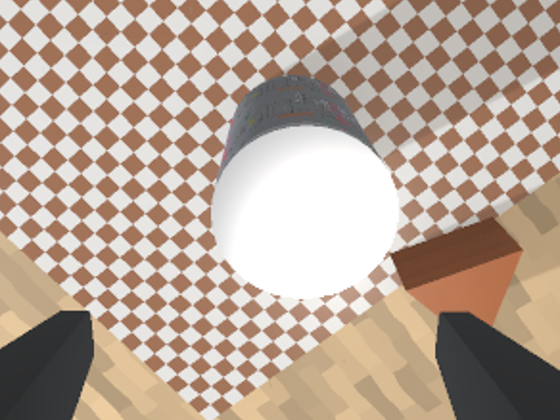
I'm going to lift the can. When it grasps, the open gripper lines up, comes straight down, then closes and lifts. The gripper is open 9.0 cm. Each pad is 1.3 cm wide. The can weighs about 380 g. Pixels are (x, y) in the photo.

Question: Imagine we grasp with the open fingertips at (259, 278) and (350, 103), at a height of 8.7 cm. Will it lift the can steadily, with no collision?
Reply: Yes
